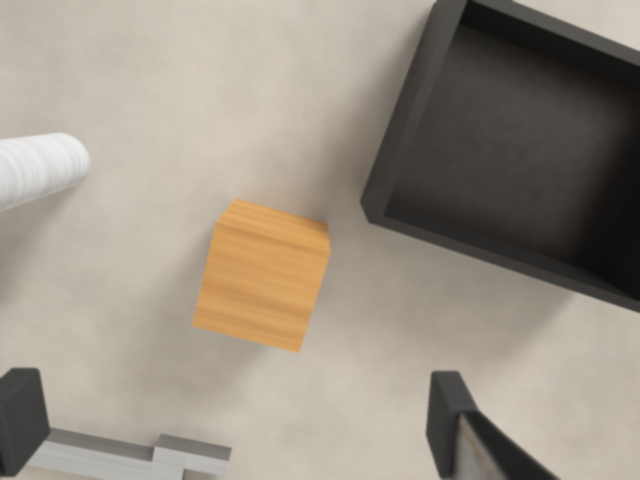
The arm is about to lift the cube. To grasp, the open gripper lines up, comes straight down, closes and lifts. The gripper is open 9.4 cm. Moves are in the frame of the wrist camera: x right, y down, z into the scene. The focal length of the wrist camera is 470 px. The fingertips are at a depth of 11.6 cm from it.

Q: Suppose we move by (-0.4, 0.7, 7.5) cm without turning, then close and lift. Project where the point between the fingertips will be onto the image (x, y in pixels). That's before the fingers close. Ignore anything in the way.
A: (260, 356)

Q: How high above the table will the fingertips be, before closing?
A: 2.7 cm

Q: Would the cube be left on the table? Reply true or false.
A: true

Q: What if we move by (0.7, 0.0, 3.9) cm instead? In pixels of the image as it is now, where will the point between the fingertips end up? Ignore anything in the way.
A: (278, 361)

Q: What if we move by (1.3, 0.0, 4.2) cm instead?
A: (299, 359)

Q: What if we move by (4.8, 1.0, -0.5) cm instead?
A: (436, 453)

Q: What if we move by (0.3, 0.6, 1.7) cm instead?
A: (259, 402)

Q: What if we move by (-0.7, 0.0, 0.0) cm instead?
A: (210, 402)

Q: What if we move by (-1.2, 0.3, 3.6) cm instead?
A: (221, 372)

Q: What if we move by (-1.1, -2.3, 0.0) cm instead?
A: (192, 308)
